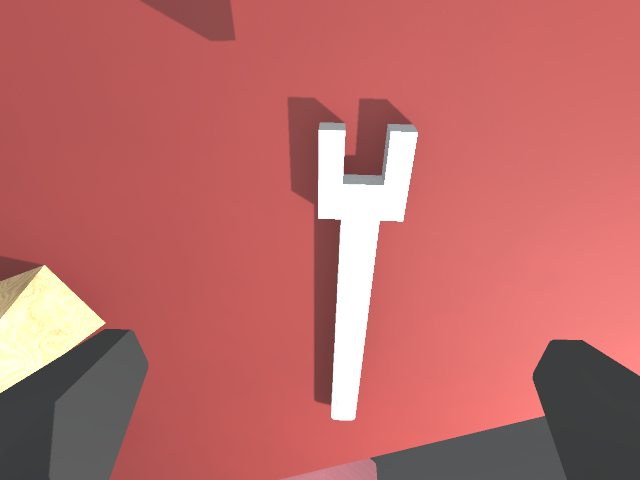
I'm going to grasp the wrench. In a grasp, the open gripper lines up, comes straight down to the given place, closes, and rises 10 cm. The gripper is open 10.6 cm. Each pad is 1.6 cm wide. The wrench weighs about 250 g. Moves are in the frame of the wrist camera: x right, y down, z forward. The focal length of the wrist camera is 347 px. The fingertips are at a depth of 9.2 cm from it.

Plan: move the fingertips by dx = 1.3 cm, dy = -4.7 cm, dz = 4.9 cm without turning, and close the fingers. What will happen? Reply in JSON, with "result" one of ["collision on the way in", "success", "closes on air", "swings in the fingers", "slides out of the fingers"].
{"result": "success"}
